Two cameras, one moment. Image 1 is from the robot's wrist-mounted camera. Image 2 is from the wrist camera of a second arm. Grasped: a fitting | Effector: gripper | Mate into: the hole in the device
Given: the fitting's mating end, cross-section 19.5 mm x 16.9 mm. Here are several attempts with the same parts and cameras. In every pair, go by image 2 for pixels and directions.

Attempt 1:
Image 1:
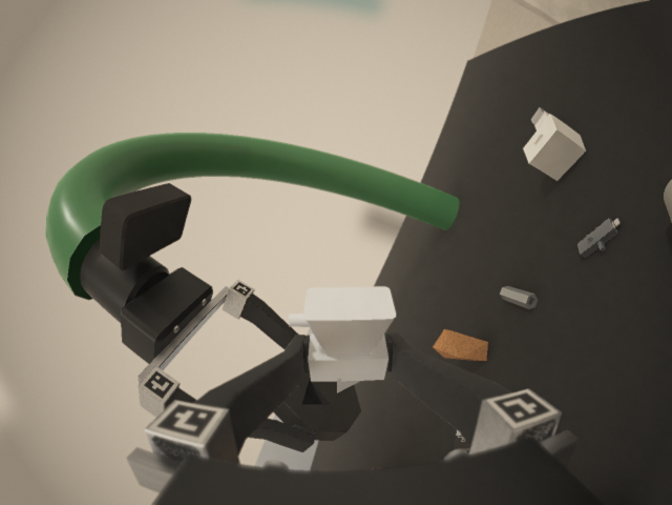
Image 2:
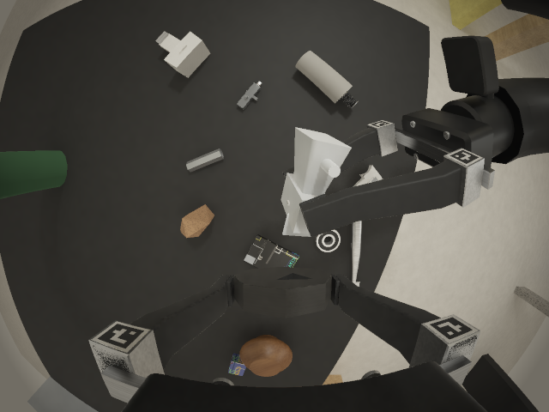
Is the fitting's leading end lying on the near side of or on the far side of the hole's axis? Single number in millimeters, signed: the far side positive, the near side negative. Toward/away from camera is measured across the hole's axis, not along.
6
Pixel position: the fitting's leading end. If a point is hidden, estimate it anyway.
(295, 231)

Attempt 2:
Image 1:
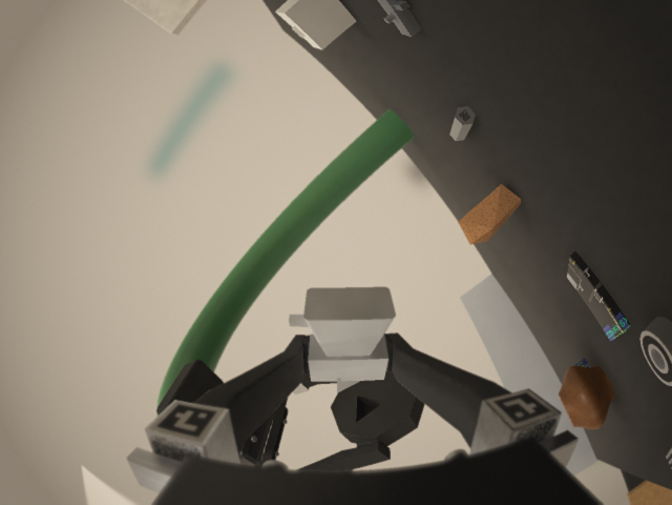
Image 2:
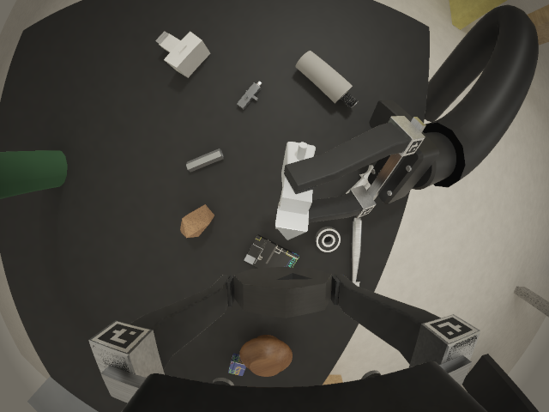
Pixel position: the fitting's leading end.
(289, 233)

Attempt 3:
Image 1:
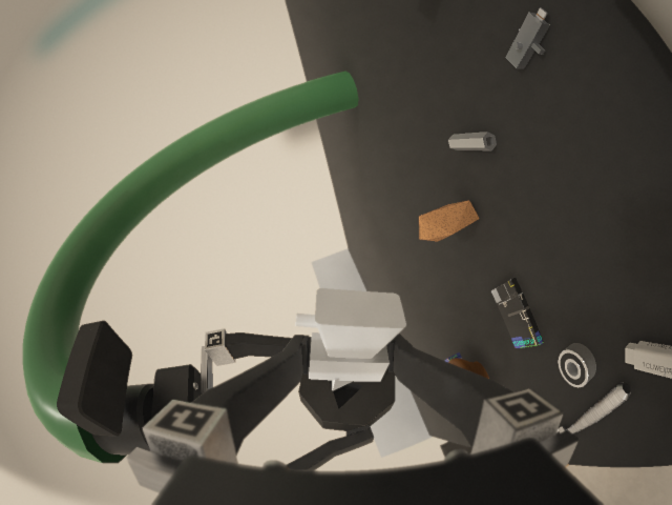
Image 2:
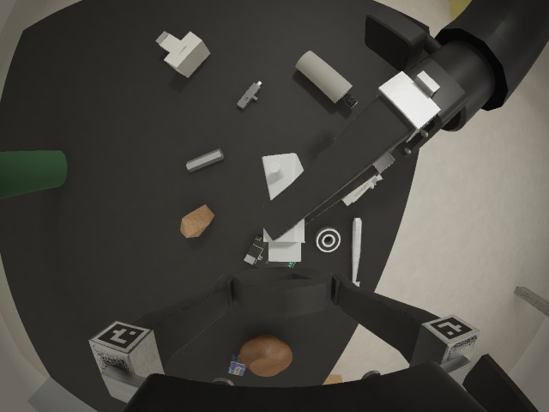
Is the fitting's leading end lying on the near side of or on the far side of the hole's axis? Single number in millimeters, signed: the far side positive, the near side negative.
0
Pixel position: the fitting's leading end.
(286, 261)

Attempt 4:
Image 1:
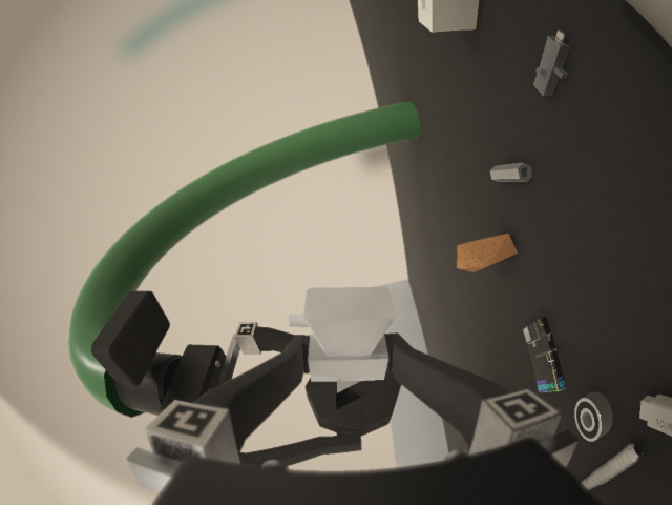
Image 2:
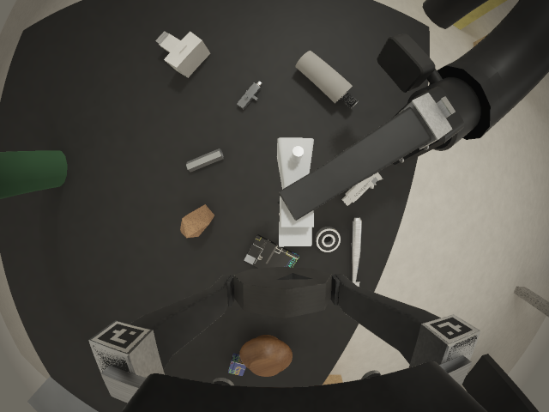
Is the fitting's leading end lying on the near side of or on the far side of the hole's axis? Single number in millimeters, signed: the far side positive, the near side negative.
0
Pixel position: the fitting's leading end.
(294, 245)
